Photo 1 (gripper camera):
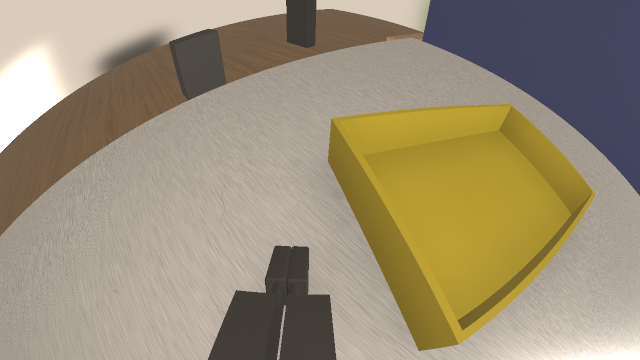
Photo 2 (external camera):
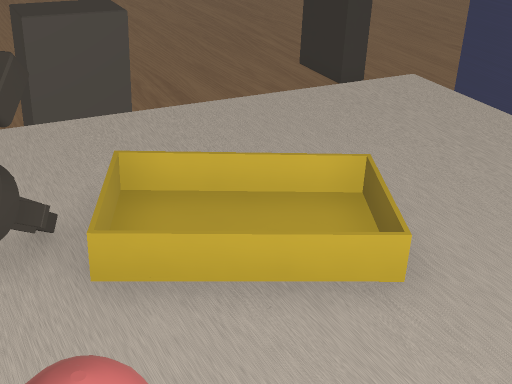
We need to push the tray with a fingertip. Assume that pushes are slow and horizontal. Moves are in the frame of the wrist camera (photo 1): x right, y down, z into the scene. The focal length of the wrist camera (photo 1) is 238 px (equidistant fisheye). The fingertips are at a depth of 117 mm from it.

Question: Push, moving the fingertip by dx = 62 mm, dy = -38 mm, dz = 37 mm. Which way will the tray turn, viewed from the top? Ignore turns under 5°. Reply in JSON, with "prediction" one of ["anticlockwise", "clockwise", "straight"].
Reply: {"prediction": "clockwise"}
